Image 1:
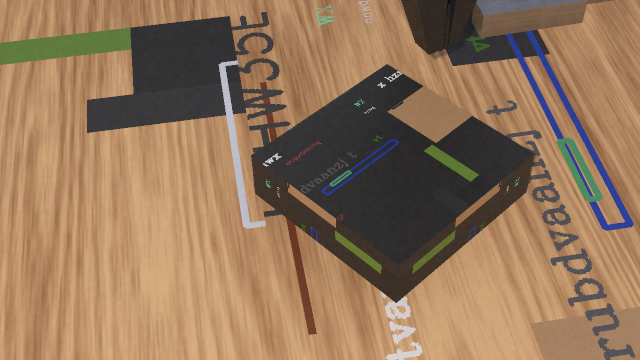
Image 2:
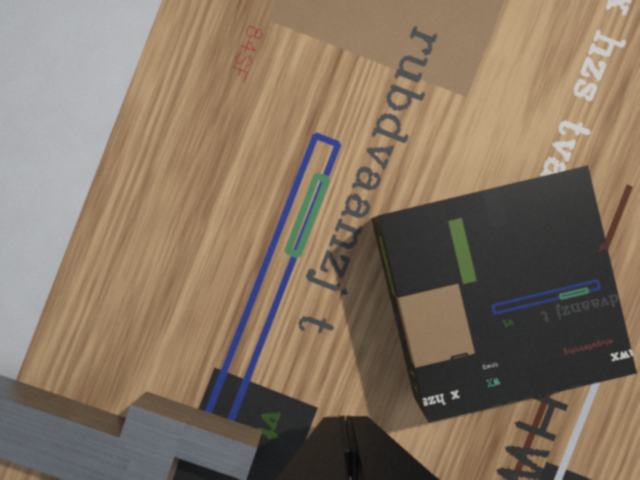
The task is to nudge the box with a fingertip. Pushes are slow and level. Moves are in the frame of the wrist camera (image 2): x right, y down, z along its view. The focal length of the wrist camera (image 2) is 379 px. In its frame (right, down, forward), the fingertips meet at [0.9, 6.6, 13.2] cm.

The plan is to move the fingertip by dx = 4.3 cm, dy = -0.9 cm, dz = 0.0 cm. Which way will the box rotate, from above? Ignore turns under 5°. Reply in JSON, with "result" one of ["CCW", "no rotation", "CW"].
{"result": "CCW"}
